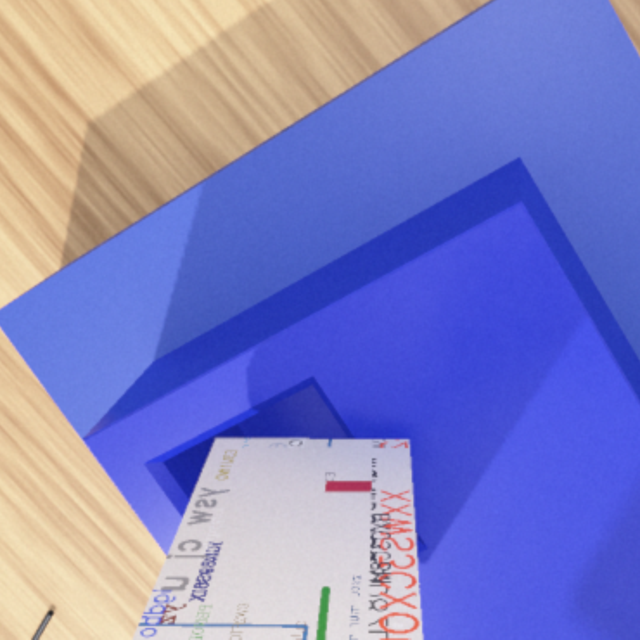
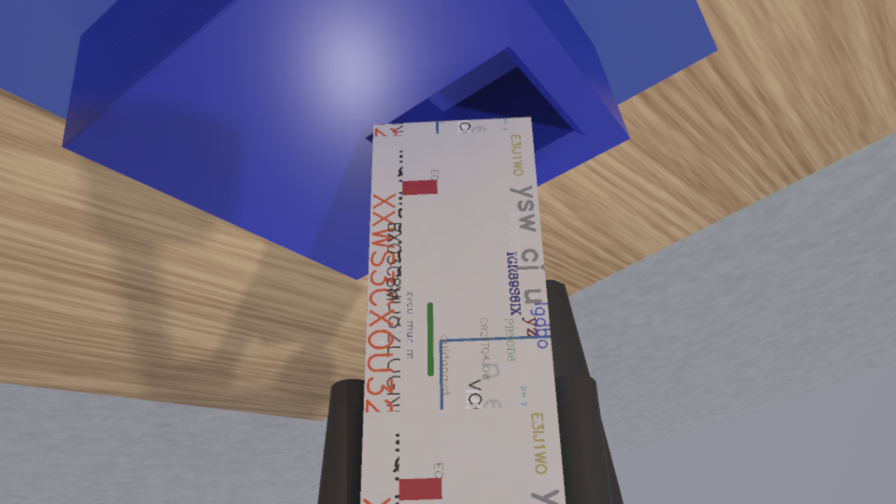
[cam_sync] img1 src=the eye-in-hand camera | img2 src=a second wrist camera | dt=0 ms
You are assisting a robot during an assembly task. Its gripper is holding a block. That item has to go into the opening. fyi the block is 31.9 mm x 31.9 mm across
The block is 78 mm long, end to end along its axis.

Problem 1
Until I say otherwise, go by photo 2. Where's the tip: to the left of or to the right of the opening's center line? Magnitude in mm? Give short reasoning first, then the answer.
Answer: Tip at x=455, y=163, opening at x=480, y=137
Gap along the axis ≈ 5.7 mm
Pushed straight in, it lands at x=451, y=144
Its miss has a component of 30.0 px left
Scale that way ≈ 4.37 px/mm
Offset = 30.0 / 4.37 = 6.9 mm
Answer: 6.9 mm left
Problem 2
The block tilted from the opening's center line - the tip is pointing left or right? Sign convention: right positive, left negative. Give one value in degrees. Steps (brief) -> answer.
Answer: Tip at x=455, y=163
50 mm back along its center line: x=461, y=382
If it were straight, that would be at x=499, y=372
The difference has a component of 39.6 px left
At about 5.25 px/mm, that's 39.6 / 5.25 = 7.5 mm
Its rear end leans asin(7.5 / 50) = 9° that way, so its tip points right
Answer: 9
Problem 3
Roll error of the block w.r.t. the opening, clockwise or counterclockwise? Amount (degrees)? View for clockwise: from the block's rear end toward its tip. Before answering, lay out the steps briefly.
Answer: Across its tip, its midline runs from x=384, y=166 to x=526, y=160
Matched to the opening, that would run from x=399, y=185 to x=517, y=138
So it's rolled about 32° clockwise
Answer: 32° clockwise
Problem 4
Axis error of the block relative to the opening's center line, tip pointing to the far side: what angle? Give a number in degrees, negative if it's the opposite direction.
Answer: -4
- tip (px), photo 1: x=314, y=525
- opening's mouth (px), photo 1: x=283, y=505
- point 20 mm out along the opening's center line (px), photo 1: x=251, y=582
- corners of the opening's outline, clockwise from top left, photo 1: x=158, y=468, x=309, y=390, x=412, y=544, x=259, y=610
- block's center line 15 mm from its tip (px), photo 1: x=306, y=579
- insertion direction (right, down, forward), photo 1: [0.16, -0.28, 0.95]
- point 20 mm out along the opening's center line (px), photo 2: x=497, y=208
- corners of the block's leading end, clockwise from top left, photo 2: x=373, y=123, x=530, y=116, x=523, y=196, x=394, y=202
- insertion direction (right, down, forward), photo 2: [-0.17, -0.86, 0.49]
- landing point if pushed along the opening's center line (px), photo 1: x=321, y=505
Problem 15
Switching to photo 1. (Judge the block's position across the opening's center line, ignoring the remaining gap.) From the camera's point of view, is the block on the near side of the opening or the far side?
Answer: The near side.
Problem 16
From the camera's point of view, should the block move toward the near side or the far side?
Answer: Toward the far side.
